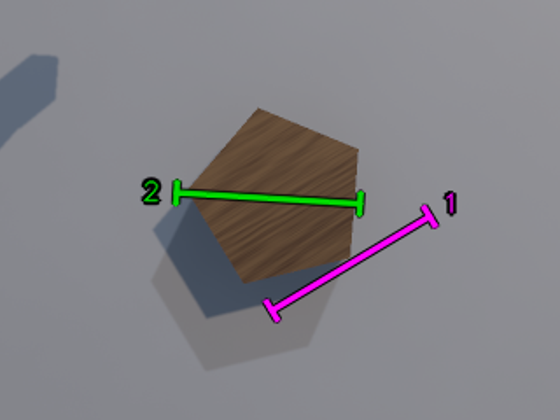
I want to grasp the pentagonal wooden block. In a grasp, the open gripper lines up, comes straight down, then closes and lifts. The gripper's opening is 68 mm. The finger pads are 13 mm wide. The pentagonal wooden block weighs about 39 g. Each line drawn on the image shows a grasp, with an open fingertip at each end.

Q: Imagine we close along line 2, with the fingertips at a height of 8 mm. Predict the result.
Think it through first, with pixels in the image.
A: Open fingertips: (176, 192) and (360, 203)
Way in: clear.
The fingers overlap it by 17 mm from their tips.
Width at the pads: 58 mm
Once gripped, the pads press on it head-on.
Weight: about 39 g
Center of mass: (280, 198), 4 mm horizontally from the middle of where it's gripped
The pads can hold that.
Answer: It's held firmly, and lifts cleanly.
